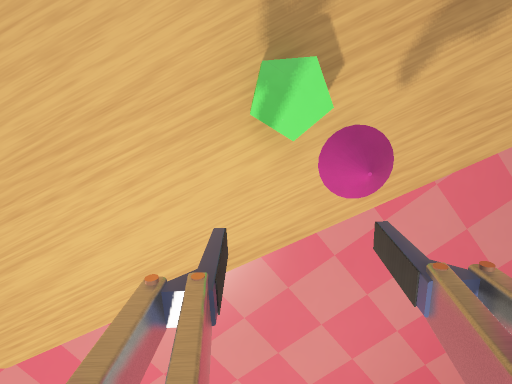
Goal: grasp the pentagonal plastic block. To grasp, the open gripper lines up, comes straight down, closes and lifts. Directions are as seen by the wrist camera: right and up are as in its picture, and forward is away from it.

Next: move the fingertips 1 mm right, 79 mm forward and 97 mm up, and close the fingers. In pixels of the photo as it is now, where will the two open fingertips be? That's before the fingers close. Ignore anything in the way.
(238, 82) and (337, 78)

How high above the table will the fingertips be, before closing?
12 mm

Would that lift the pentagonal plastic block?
Yes.

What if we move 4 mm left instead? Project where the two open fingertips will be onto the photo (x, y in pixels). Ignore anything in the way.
(219, 241) and (366, 235)

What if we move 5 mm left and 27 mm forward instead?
(221, 234) and (347, 229)

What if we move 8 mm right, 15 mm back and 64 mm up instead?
(242, 93) and (403, 86)

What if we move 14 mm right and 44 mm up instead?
(258, 146) and (405, 139)

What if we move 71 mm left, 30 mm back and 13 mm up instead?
(31, 217) and (210, 210)

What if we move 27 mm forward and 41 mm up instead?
(231, 157) and (356, 152)

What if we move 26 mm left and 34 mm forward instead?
(185, 232) and (306, 227)

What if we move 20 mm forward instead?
(230, 236) and (361, 230)
